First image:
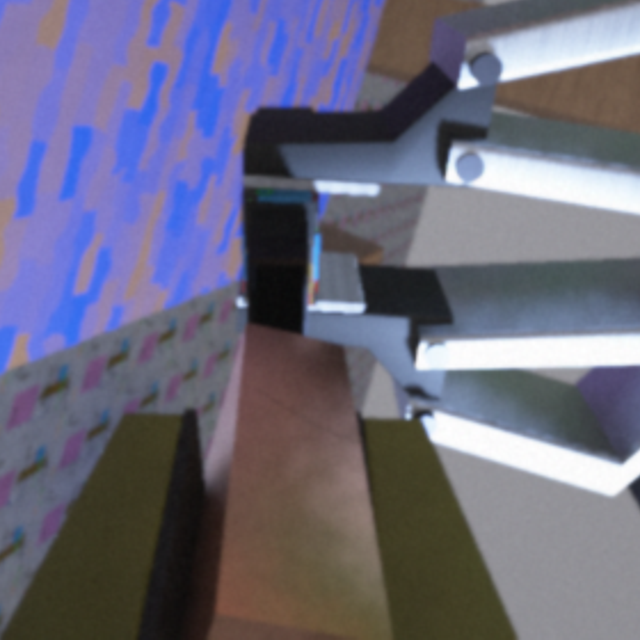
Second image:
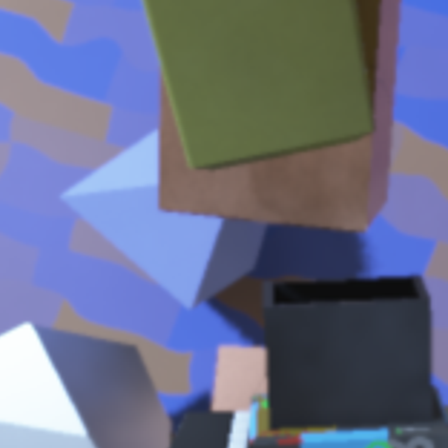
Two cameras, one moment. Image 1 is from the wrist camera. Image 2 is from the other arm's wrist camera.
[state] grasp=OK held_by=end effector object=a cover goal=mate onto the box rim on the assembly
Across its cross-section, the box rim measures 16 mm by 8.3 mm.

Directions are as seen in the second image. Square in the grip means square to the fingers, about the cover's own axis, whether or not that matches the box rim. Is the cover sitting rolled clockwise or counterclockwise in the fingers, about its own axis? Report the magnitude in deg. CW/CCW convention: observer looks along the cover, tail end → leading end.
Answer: 14 deg clockwise
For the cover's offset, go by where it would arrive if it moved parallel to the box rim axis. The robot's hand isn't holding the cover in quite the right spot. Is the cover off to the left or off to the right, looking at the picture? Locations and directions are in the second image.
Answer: It's off to the left.
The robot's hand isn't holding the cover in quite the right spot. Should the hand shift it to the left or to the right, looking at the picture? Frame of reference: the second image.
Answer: It should shift it to the right.
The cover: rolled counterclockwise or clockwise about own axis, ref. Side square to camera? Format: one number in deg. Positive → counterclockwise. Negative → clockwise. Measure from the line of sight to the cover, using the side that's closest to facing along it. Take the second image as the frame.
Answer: -13
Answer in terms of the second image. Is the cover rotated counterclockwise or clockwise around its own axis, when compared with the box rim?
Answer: Clockwise
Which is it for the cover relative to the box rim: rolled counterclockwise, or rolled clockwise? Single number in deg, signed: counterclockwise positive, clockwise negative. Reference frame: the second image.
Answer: -15
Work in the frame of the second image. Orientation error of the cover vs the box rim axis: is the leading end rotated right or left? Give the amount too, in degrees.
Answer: 5 deg left
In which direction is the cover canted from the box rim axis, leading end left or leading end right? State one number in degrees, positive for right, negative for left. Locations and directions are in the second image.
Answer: -5
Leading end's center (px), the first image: [274, 401]
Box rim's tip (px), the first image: [277, 310]
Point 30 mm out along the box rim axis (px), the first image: [266, 561]
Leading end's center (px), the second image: [276, 207]
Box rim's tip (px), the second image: [344, 290]
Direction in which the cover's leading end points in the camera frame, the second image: [-0.06, 0.96, 0.28]
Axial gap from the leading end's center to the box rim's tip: 8.6 mm
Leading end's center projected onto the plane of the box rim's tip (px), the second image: [280, 293]
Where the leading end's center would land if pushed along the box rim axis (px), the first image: [276, 348]
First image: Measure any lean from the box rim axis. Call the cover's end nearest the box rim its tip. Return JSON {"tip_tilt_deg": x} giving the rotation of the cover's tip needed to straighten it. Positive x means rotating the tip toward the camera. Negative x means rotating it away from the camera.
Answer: {"tip_tilt_deg": 5}
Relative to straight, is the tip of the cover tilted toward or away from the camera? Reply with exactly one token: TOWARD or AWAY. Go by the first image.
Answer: AWAY
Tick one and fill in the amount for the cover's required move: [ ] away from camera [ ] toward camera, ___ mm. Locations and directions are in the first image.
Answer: Toward camera, 6.3 mm
